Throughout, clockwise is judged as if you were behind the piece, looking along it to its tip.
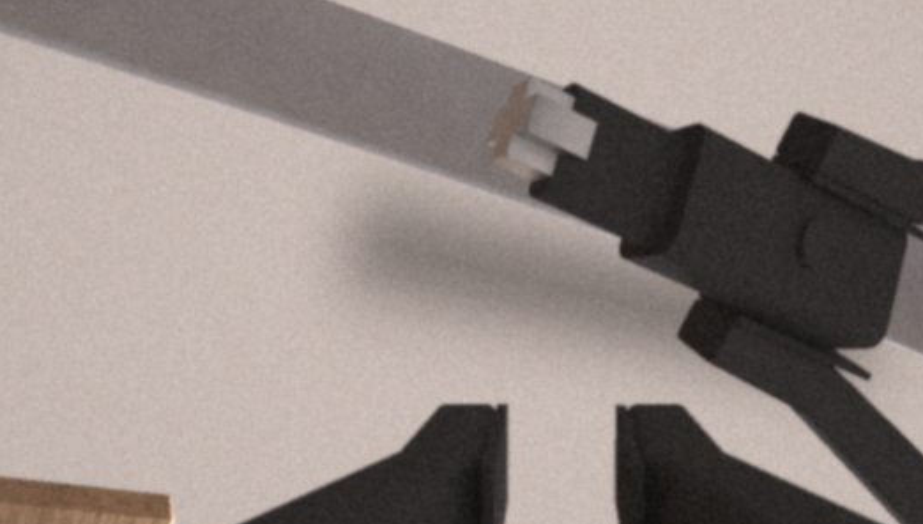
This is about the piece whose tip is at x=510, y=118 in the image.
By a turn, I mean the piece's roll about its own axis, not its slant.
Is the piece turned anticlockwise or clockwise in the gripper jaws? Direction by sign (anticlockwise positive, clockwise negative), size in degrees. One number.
-23
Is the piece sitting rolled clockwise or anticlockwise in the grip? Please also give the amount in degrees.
23° clockwise
